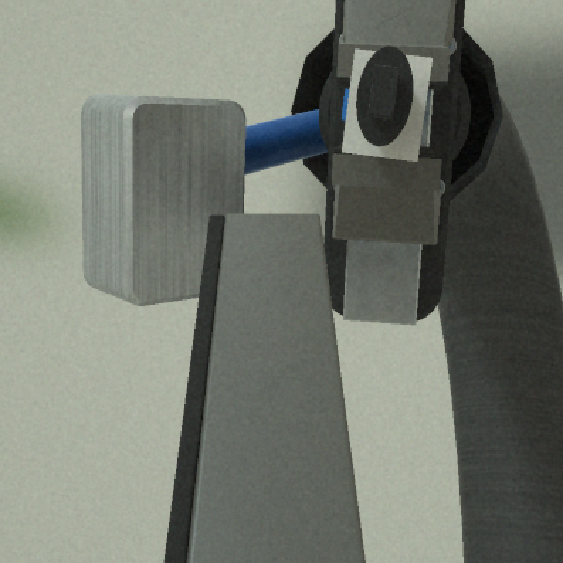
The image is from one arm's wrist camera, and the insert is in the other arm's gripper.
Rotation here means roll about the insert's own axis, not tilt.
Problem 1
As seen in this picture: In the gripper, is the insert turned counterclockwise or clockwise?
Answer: Clockwise
